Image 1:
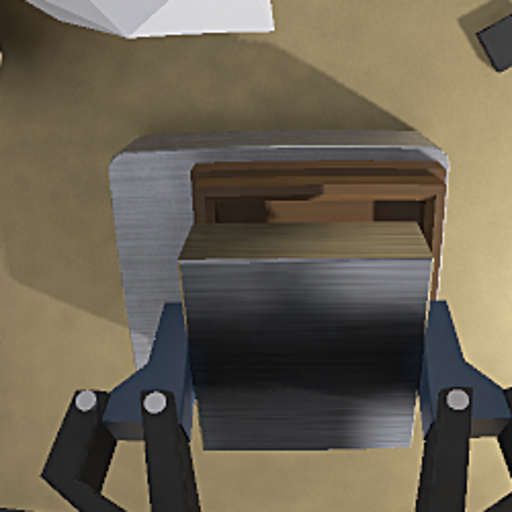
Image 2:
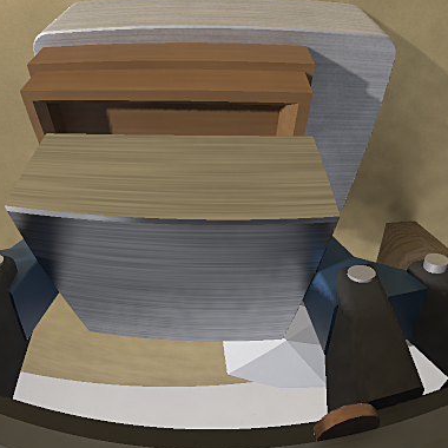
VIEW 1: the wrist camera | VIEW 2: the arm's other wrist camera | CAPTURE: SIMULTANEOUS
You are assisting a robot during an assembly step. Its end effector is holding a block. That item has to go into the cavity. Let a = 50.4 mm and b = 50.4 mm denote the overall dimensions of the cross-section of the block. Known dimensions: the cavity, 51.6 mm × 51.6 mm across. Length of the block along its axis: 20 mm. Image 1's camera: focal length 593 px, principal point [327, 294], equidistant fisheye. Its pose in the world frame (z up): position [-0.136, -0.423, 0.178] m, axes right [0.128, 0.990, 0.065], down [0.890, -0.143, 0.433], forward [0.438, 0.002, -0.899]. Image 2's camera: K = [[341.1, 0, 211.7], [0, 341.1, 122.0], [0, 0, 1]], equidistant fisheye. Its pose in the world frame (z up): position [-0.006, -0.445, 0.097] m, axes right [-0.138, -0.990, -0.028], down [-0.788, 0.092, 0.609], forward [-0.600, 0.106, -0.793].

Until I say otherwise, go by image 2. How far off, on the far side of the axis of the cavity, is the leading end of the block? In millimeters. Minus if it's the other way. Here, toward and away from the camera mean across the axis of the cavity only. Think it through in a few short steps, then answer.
Image 2: leading end at [181, 222], cavity at [168, 194]
Image 1: leading end at [305, 318], cavity at [320, 300]
Let g be the gap along the axis, d the offset away from image 2's camera, and s the offset to the right in image 2
s ≈ 4.1 mm
In image 2 it looks 5.8 mm out along the axis: 0.77 g + 0.64 d - 0.02 s = 5.8
In image 1 it looks 4.0 mm out along the axis: 0.44 g - 0.86 d - 0.24 s = 4.0
Solving: g = 8.7 mm, d = -1.3 mm
Answer: -1.3
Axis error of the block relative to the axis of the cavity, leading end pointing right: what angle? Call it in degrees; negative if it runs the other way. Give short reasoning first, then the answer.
Leading end at [181, 222]
20 mm back along its center line: [174, 300]
If it were straight, that would be at [173, 302]
The difference has a component of 1.0 px right
At about 5.2 px/mm, that's 1.0 / 5.2 = 0.2 mm
Its back end leans asin(0.2 / 20) = 1° that way, so its leading end points left
Answer: -1
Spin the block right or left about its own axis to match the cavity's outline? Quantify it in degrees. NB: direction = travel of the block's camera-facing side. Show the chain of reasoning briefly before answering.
Across its leading end, its midline runs from [80, 216] to [289, 221]
Matched to the cavity, that would run from [80, 216] to [289, 221]
So it's rolled about 0°
Answer: 0°
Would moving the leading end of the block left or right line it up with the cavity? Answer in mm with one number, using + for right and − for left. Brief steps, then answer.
Leading end at [181, 222], cavity at [168, 194]
Gap along the axis ≈ 8.7 mm
Pushed straight in, it lands at [185, 193]
Its miss has a component of 16.6 px right
Scale that way ≈ 4.06 px/mm
Offset = 16.6 / 4.06 = 4.1 mm
Answer: -4.1
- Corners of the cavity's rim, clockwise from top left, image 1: [213, 204], [427, 202], [412, 380], [227, 385]
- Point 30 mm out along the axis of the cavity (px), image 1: [328, 362]
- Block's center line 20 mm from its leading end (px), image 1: [306, 366]
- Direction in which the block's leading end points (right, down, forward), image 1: [-0.05, -0.48, 0.88]
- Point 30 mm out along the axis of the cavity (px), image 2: [151, 308]
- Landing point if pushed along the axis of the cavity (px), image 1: [304, 302]
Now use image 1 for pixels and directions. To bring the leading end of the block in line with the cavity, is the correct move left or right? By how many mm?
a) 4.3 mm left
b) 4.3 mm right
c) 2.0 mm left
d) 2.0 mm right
b
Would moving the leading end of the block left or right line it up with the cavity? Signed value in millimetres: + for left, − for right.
-4.3
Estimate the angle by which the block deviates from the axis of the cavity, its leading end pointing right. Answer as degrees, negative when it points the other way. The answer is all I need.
1
